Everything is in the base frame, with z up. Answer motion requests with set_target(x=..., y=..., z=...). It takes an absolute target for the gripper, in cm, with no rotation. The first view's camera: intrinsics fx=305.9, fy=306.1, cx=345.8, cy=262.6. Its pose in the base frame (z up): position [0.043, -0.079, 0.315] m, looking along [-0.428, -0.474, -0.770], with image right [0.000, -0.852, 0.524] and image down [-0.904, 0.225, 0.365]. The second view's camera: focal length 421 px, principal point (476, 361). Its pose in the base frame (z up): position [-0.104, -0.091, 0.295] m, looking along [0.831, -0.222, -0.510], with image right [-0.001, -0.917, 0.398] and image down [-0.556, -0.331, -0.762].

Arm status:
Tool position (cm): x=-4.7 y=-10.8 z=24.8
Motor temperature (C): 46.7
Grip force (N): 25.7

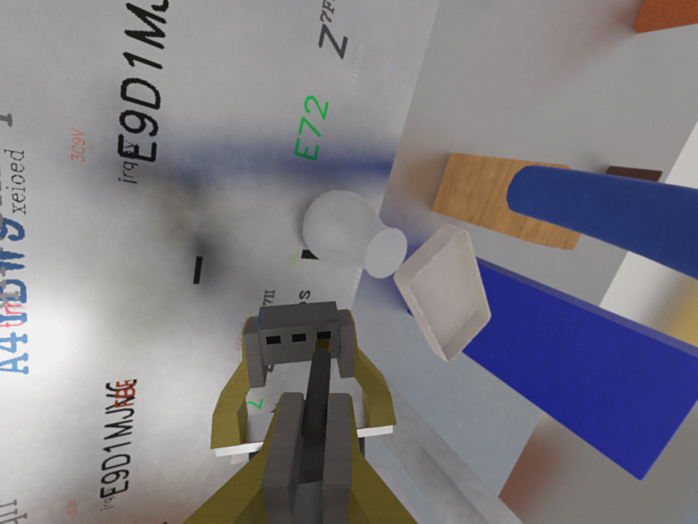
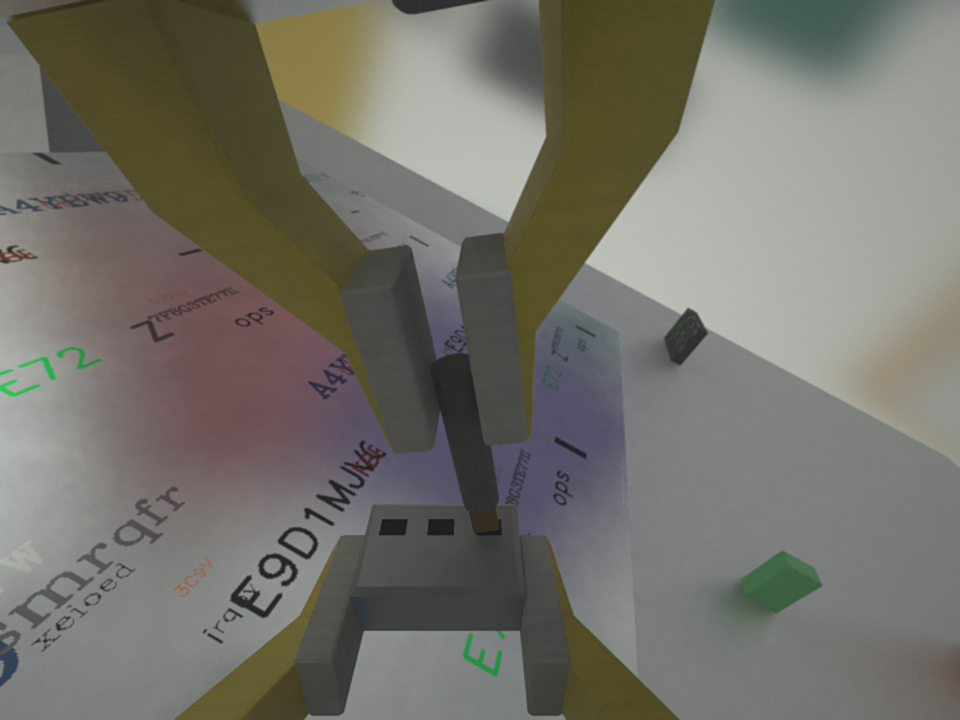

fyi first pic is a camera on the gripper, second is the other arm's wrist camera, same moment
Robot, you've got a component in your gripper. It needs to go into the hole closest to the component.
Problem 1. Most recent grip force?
25.7 N
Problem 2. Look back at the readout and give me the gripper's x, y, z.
x=-4.7 y=-10.8 z=24.8
